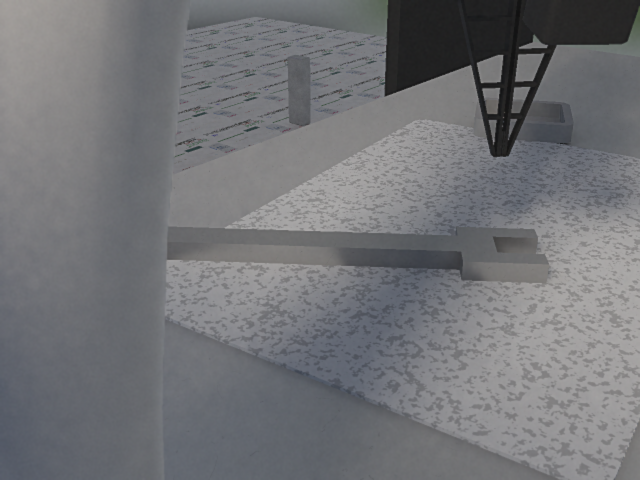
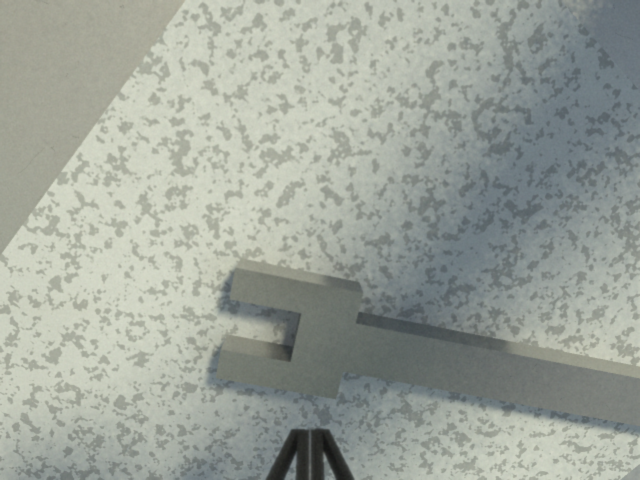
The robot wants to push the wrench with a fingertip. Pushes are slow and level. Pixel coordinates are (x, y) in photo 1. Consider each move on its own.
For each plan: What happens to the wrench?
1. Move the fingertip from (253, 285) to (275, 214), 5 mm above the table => It slides, and turns clockwise by about 30° (seen from above).
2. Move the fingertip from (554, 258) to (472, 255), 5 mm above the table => It slides along with almost no turn.
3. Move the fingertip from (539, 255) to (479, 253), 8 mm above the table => It slides along with almost no turn.
